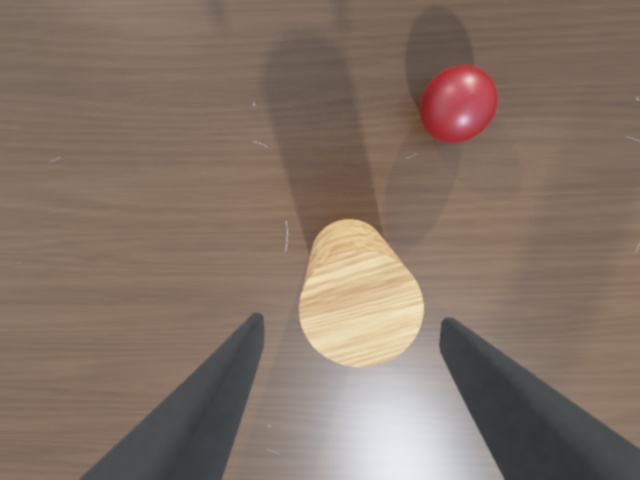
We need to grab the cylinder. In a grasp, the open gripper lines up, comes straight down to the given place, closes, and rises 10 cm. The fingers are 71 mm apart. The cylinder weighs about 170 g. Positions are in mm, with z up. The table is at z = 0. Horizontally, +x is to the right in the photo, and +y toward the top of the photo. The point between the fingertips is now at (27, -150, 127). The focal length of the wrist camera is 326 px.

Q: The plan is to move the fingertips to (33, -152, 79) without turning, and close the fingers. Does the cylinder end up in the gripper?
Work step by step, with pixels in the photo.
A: Open fingertips: (291, 291) and (421, 294)
Their height above the table: 79 mm
Way in: clear.
The fingers overlap it by 23 mm from their tips.
Width at the pads: 59 mm
Once gripped, the pads press on it head-on.
Weight: about 170 g
Center of mass: (353, 277), 1 mm horizontally from the middle of where it's gripped
The pads can hold that.
Answer: Yes.

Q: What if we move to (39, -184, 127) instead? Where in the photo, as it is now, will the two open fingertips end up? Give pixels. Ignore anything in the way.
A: (293, 402) and (461, 407)

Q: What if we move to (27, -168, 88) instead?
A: (279, 325) and (413, 328)

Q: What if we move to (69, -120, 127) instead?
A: (368, 258) and (556, 262)

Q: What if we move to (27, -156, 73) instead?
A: (283, 295) and (408, 298)

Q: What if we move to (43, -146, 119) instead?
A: (303, 312) and (471, 316)

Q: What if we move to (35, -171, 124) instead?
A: (285, 371) and (453, 376)

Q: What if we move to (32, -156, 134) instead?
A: (273, 352) and (458, 357)
